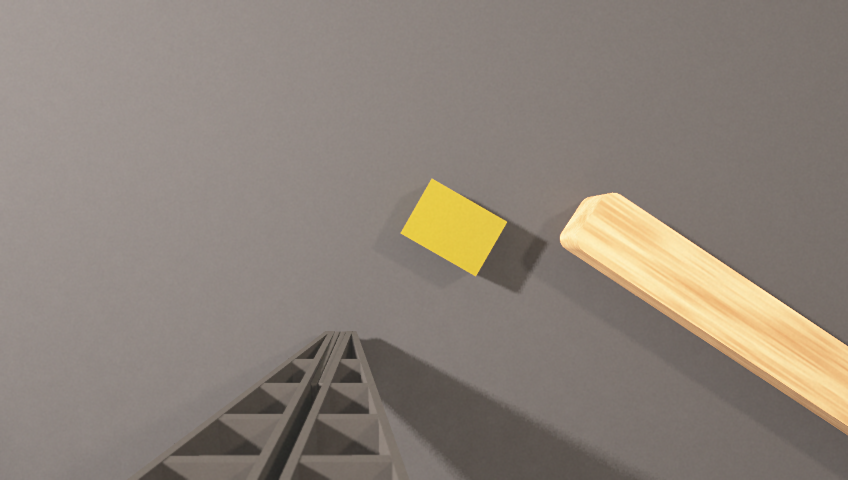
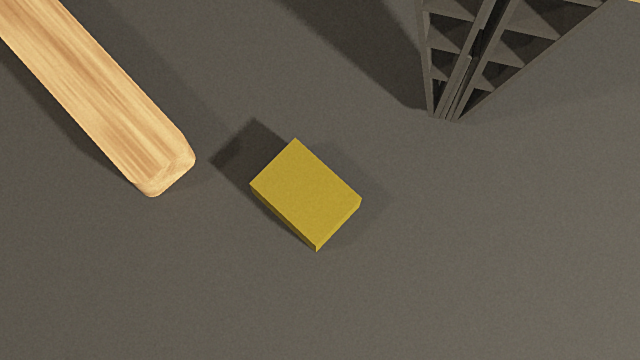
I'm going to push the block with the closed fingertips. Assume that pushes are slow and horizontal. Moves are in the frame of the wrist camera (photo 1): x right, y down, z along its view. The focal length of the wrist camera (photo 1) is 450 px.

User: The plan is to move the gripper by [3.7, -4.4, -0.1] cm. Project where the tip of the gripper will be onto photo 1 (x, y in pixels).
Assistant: [443, 224]

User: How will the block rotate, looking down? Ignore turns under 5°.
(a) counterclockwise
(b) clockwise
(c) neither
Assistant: b

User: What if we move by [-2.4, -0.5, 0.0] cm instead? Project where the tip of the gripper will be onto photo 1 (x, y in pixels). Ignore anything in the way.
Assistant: [275, 332]

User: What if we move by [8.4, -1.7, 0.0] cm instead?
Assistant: [574, 299]

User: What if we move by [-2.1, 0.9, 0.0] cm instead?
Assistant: [283, 371]
